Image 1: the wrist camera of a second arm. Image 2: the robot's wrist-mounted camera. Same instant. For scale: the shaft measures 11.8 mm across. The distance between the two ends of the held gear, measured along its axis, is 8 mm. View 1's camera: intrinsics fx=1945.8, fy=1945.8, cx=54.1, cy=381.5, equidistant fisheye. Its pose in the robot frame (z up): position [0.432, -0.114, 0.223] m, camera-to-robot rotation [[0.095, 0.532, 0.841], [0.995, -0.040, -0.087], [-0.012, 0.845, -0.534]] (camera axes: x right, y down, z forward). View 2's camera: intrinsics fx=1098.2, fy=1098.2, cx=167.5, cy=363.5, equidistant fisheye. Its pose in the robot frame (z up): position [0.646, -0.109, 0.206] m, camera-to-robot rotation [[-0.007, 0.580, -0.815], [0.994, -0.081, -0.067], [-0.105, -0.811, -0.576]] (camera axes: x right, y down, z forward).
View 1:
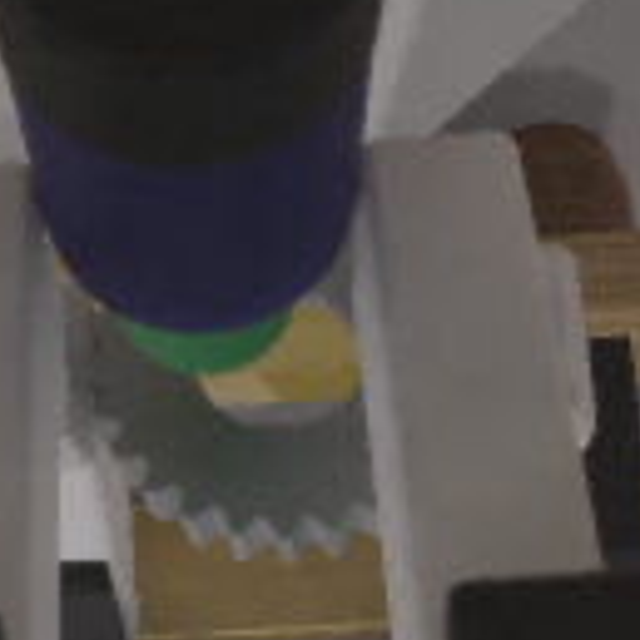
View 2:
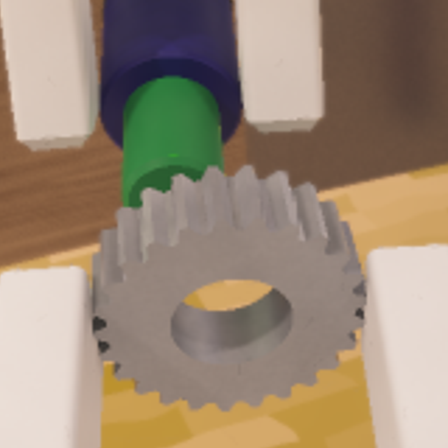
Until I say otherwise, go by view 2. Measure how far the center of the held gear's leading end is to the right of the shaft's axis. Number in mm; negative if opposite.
4.9
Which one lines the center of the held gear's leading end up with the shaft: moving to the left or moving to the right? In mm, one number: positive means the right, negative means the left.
-4.9
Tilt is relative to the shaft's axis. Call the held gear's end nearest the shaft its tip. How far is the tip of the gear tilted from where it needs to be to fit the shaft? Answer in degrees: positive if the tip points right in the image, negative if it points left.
-3°
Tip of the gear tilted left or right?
Left
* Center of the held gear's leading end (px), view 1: (278, 345)
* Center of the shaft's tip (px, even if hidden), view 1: (205, 292)
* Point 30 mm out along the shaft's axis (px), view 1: (213, 423)
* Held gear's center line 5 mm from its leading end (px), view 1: (281, 367)
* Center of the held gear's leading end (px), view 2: (223, 269)
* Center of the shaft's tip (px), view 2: (174, 200)
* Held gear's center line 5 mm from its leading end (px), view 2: (228, 303)
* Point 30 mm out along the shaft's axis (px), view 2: (181, 412)
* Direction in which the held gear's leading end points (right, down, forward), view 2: [-0.07, -0.75, 0.66]
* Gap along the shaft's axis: 11.5 mm
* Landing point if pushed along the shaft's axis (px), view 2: (218, 197)
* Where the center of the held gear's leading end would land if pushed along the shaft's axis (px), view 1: (281, 287)
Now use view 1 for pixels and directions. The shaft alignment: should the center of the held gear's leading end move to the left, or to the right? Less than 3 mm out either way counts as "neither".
Left
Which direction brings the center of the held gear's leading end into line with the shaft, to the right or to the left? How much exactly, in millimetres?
Left, 4.9 mm
